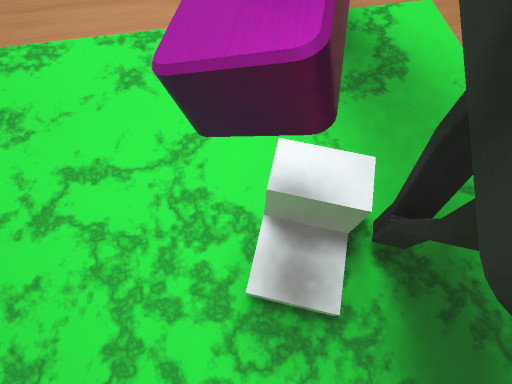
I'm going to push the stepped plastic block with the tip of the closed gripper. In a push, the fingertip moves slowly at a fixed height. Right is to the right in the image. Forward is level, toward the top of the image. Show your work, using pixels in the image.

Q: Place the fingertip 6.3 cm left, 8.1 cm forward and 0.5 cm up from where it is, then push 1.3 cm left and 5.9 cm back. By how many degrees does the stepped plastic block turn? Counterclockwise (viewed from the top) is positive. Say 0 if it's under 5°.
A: Center of mass: (308, 213)
Path: (287, 126) to (270, 200)
Looking along the push, its line passes 2.5 cm right of the center of mass.
Pushing on the right turns it counterclockwise.
Answer: 29
